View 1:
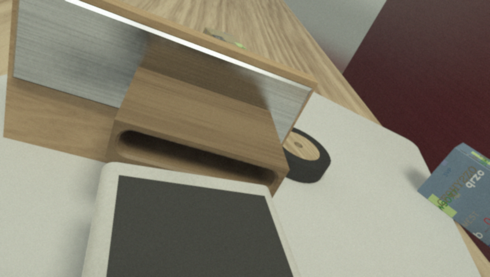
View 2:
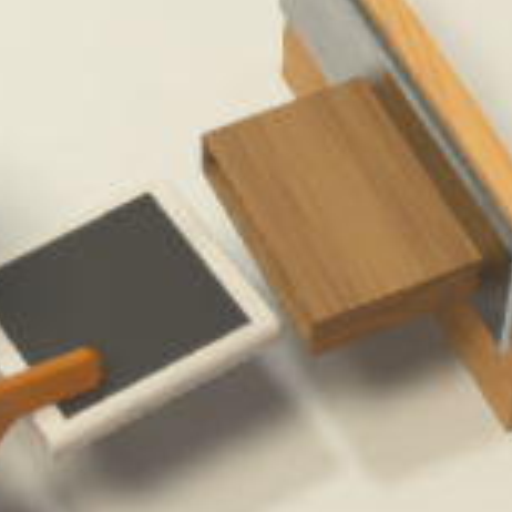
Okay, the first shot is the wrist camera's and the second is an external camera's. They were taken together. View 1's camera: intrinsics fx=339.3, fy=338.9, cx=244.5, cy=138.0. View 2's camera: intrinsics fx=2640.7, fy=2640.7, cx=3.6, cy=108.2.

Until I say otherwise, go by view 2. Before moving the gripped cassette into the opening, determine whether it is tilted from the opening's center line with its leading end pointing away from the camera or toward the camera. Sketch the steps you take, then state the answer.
If it were straight, the gripped cassette would be seen about 75° from end-on
It's seen about 72° from end-on
Its tail end leans 75 - 72 = 3° toward the camera, so its leading end points away from the camera
Answer: away
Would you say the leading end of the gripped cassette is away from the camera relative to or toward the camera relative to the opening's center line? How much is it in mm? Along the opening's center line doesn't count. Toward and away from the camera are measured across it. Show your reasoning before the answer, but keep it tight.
View 2: leading end at [220, 255], opening at [255, 243]
View 1: leading end at [191, 183], opening at [201, 163]
Let g be the gap along the axis, d the offset away from view 2's camera, and s the offset downward in view 2
s ≈ -0.3 mm
In view 2 it looks 7.6 mm out along the axis: 0.96 g + 0.27 d = 7.6
In view 1 it looks -2.5 mm across the axis (right is positive): -0.77 d + 0.64 s = -2.5
Solving: g = 7.1 mm, d = 3.0 mm
Answer: away, 3.0 mm
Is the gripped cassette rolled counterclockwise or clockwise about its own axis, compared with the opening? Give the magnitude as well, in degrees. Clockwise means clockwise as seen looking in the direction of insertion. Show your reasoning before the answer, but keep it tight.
Across its leading end, its midline runs from [161, 181] to [282, 333]
Matched to the opening, that would run from [161, 179] to [282, 334]
So it's rolled about 1° counterclockwise
Answer: counterclockwise, 1°
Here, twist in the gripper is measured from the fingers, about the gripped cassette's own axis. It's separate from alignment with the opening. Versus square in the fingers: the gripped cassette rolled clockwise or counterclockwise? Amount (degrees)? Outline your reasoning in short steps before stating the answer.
Across its leading end, its midline runs from [161, 181] to [282, 333]
Square in the fingers, that would run from [167, 215] to [277, 298]
So it's rolled about 25° clockwise
Answer: clockwise, 25°
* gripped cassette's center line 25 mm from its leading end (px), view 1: [201, 261]
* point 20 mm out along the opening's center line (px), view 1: [200, 213]
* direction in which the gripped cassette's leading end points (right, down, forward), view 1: [-0.21, -0.58, 0.79]
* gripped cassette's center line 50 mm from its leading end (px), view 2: [11, 363]
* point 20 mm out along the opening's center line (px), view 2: [167, 277]
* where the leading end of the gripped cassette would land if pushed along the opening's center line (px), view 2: [251, 243]
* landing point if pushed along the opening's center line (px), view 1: [192, 167]
